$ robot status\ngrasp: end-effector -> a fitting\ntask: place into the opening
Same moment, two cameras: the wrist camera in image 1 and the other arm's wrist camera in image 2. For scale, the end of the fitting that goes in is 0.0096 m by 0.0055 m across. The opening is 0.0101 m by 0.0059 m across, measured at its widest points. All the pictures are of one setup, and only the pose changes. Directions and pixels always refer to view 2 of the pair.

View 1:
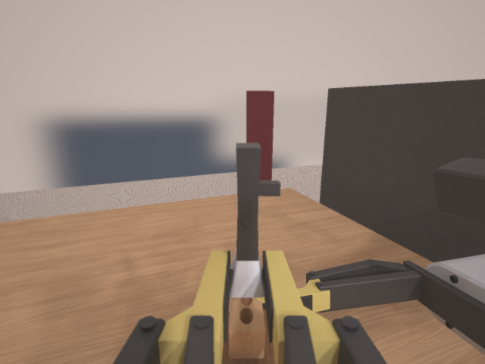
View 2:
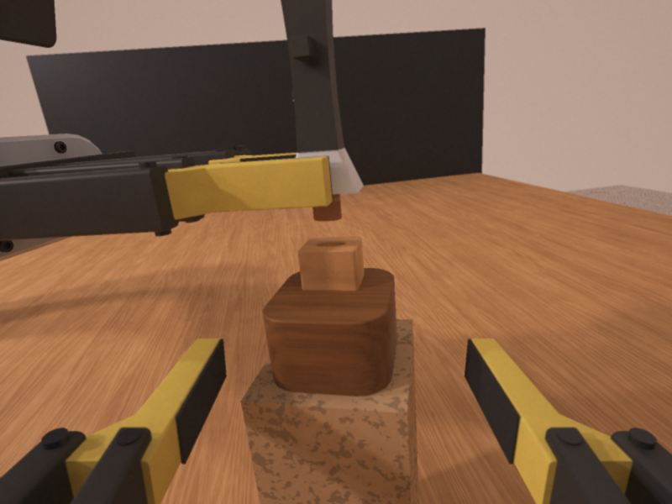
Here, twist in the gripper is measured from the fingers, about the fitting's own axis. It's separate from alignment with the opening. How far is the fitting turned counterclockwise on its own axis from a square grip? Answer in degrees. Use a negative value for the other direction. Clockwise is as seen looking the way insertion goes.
1

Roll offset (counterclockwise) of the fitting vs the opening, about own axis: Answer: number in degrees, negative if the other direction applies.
0

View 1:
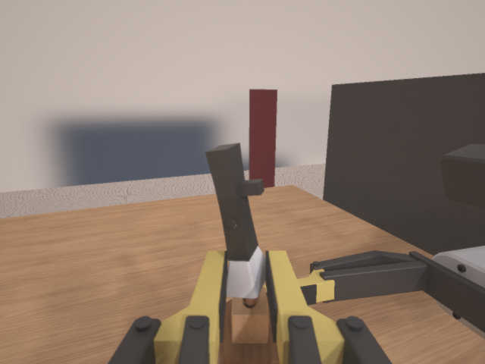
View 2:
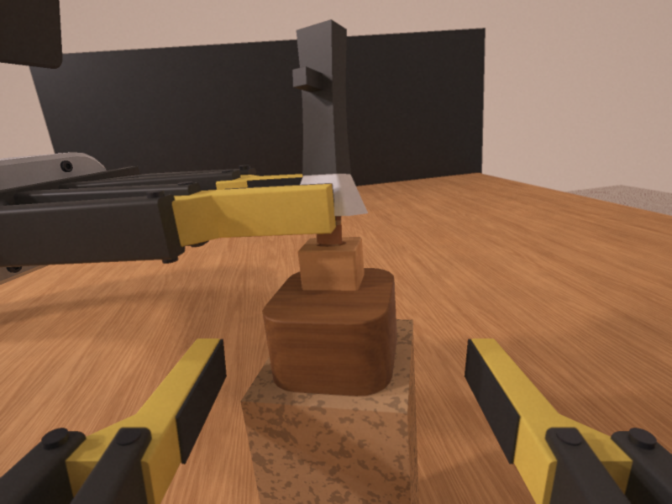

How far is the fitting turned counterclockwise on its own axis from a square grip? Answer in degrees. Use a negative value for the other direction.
-20

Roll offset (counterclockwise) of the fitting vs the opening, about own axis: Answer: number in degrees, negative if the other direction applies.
-20

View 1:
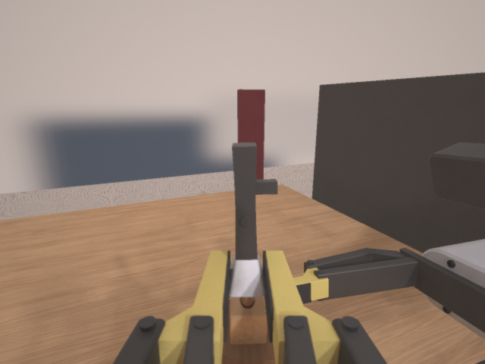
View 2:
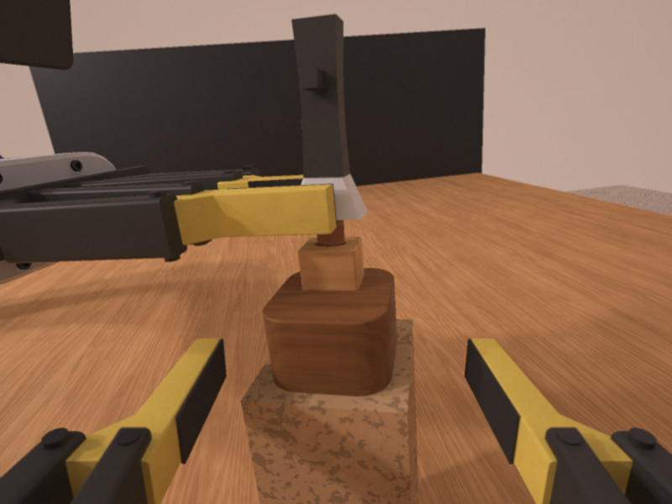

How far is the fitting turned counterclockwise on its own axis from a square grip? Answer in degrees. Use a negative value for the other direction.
0

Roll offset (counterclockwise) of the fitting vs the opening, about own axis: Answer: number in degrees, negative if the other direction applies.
-2

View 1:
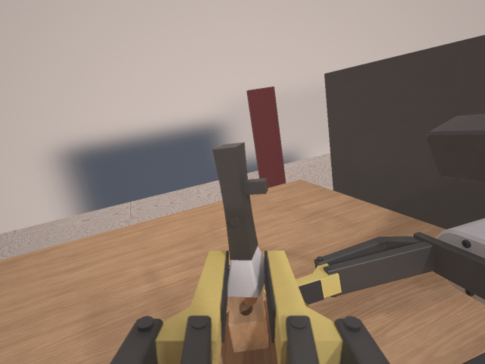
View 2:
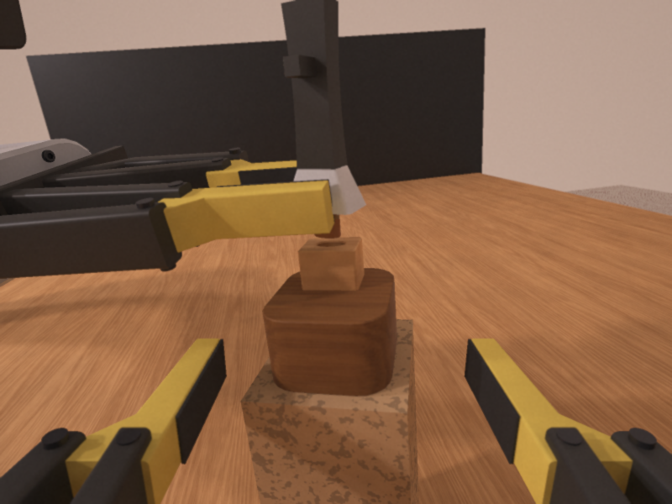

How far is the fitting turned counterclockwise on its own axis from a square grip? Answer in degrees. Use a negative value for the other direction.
-14

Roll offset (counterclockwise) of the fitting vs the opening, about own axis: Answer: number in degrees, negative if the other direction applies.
-14

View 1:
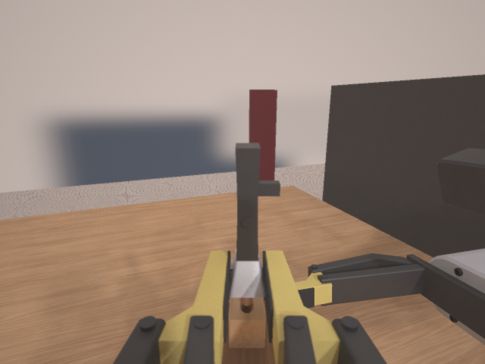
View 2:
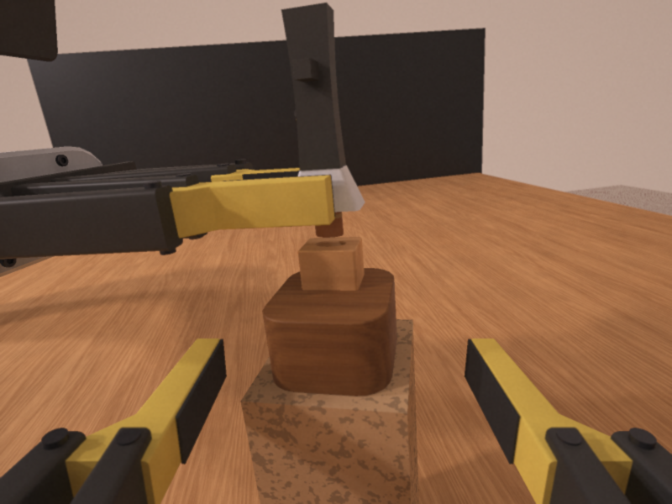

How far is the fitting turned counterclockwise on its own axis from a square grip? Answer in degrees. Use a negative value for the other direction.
0

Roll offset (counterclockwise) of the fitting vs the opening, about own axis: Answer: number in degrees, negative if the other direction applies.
0

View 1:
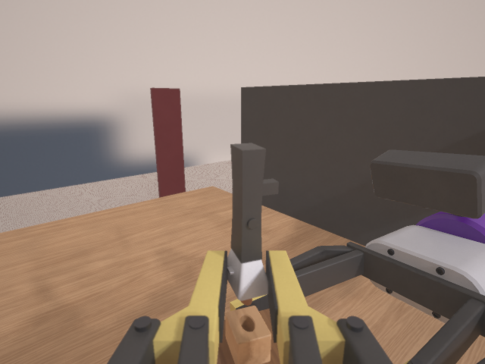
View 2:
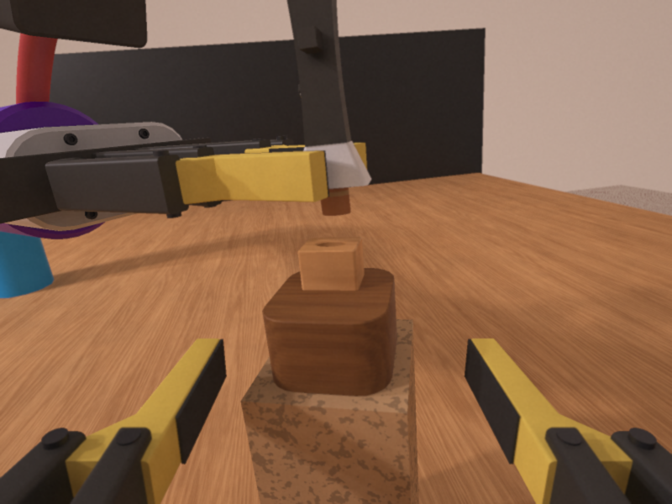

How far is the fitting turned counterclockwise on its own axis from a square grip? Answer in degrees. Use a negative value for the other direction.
21

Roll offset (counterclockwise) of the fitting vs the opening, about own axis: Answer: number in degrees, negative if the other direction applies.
2
